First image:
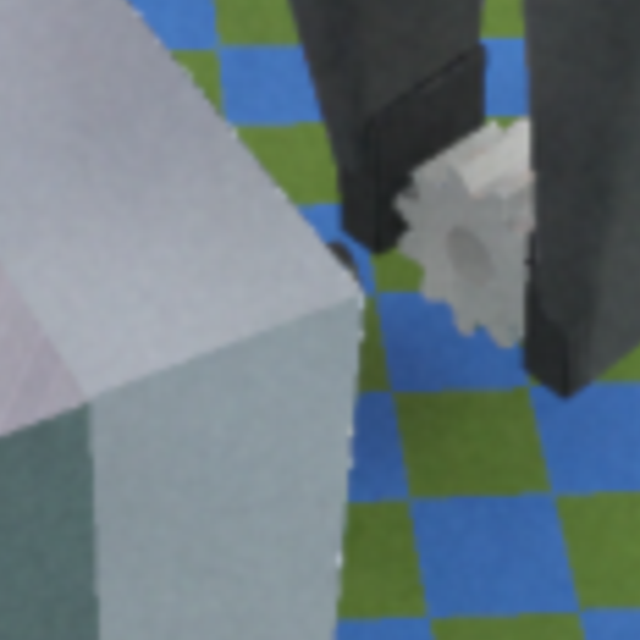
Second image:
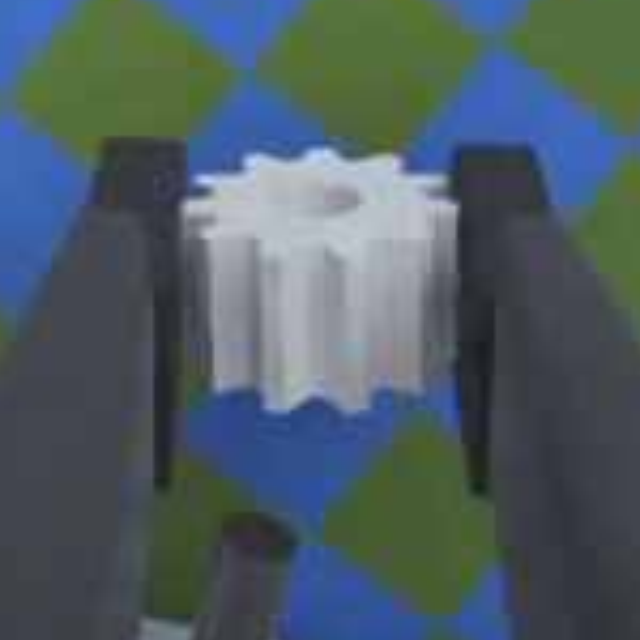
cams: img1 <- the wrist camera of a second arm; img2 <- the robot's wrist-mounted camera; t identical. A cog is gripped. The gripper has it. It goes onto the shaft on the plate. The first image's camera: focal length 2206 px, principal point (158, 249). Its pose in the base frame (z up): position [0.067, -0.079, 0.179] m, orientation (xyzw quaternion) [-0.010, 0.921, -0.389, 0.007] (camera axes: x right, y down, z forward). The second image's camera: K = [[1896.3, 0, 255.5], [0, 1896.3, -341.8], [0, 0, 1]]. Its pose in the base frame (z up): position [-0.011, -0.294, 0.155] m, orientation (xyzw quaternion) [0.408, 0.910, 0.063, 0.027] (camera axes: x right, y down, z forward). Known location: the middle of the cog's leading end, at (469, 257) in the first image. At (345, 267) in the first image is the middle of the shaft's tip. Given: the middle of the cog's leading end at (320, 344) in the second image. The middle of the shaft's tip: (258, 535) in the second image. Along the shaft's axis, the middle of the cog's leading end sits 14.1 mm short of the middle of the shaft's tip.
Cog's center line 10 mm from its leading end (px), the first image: (533, 215)
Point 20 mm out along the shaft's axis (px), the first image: (512, 205)
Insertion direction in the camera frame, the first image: [-0.89, 0.32, -0.32]
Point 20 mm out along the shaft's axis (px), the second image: (321, 290)
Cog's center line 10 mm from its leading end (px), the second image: (318, 218)
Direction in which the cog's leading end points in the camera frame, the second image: [0.02, 0.99, 0.11]
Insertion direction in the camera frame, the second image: [-0.23, 0.96, 0.13]
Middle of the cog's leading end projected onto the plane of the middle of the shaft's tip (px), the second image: (277, 512)
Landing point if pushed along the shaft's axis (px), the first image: (351, 302)
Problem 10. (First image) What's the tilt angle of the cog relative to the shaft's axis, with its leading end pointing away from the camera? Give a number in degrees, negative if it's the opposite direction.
-10.9
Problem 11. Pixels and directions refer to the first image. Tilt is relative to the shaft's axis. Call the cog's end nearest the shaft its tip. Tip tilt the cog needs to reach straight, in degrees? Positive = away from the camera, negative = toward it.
+10.9°
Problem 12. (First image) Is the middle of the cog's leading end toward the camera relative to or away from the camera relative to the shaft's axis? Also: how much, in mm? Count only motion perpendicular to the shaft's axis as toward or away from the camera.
1.7 mm away
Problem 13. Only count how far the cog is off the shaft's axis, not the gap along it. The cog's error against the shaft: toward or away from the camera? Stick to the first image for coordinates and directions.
Away
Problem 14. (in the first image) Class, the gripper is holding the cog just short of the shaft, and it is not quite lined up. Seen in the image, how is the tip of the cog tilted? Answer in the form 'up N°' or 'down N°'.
down 10.3°
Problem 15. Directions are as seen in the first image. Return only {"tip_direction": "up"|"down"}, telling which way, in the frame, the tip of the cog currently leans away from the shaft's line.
{"tip_direction": "down"}
